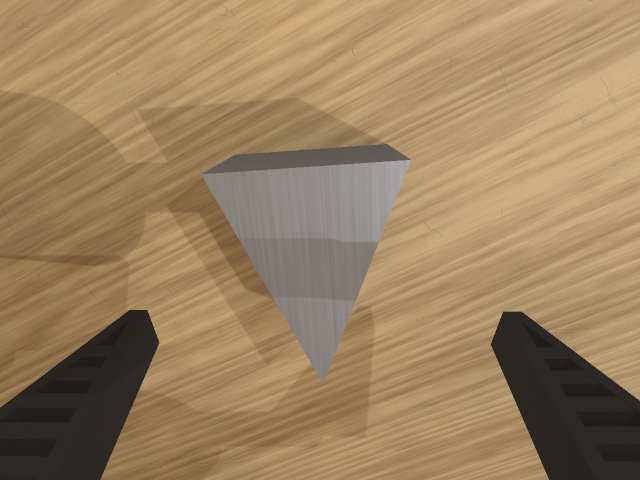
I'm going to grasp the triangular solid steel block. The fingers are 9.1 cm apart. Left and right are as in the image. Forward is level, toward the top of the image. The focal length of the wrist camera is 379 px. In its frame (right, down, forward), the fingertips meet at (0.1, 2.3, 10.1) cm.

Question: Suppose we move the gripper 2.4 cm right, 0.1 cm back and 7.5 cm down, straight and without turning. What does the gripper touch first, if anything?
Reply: The table

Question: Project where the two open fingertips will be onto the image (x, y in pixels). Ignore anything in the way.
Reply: (277, 237) and (479, 237)
